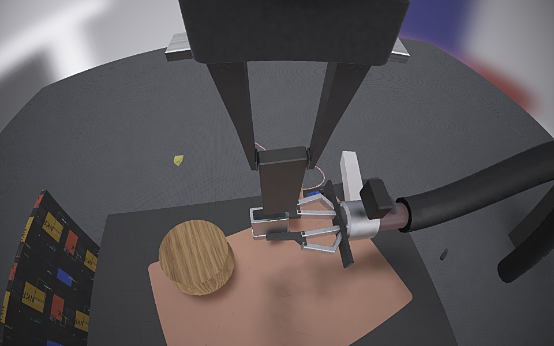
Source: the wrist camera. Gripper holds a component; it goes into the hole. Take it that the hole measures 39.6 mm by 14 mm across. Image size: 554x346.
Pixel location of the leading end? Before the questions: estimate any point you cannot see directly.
(279, 208)

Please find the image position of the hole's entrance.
(269, 213)

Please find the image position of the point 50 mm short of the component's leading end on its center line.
(280, 189)

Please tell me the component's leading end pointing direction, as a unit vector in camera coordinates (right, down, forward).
[-0.02, 0.50, 0.87]

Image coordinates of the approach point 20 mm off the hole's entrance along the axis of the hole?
(268, 205)

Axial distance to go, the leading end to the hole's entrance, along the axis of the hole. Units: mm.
Can't tell exactly at this size: probably 5 to 36 mm. A closer look would help.

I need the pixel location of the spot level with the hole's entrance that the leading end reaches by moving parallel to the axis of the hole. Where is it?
(279, 213)

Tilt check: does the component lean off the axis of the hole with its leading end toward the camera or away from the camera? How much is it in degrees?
away, 7 degrees

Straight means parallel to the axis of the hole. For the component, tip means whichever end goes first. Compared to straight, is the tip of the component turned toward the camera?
No

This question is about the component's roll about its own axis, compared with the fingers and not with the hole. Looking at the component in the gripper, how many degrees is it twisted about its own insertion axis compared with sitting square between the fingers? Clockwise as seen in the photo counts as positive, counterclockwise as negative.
-7°

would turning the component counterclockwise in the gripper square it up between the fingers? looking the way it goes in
no

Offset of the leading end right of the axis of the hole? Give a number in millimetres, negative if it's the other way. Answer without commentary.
12.4

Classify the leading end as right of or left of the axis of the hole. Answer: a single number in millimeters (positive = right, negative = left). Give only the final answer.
12.4
